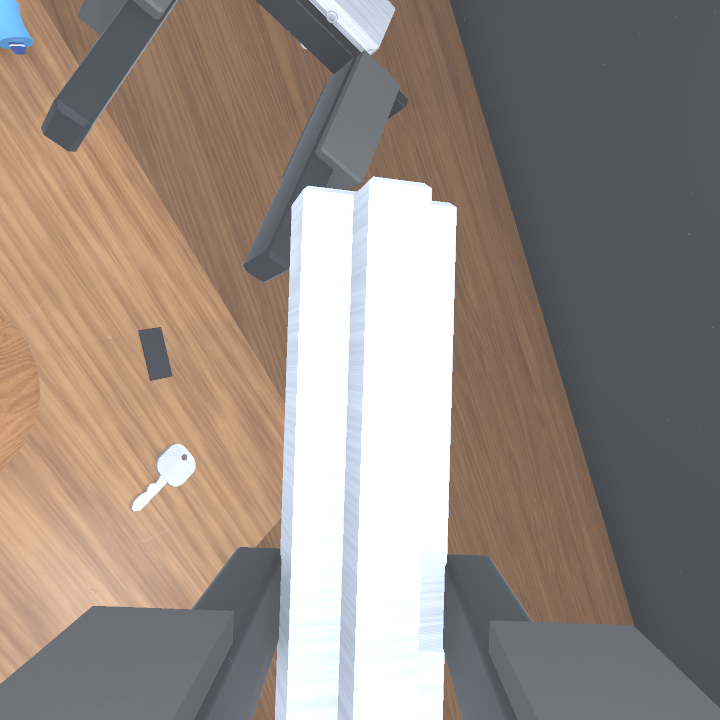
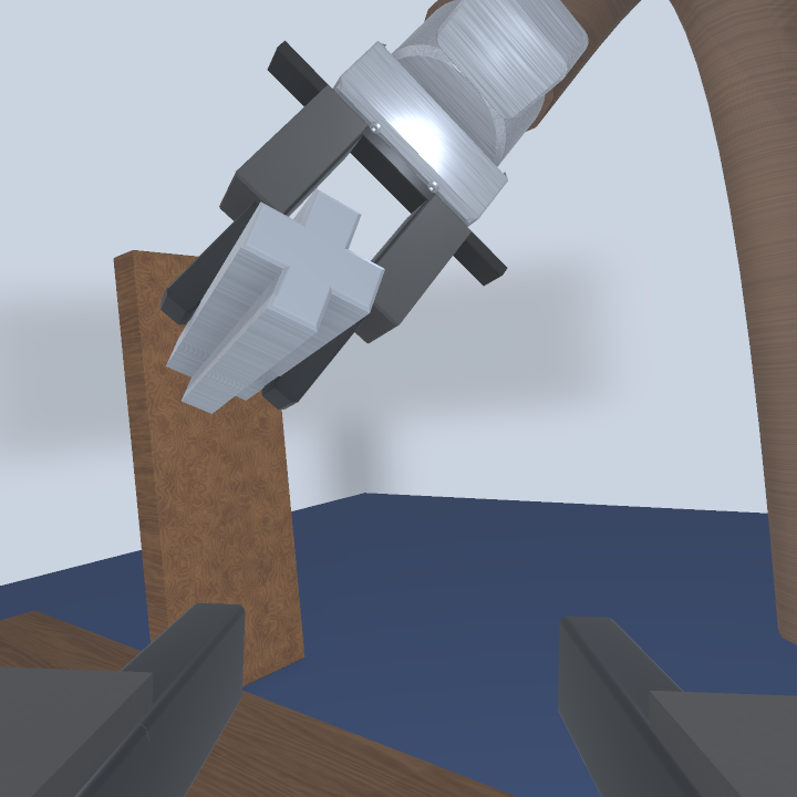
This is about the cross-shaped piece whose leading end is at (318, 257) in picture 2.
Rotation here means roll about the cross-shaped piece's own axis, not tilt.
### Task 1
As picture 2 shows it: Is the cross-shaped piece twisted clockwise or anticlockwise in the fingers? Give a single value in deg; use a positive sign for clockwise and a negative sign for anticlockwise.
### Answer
-18
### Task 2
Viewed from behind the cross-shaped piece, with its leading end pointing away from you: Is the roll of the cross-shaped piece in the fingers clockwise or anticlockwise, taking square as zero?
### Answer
Clockwise
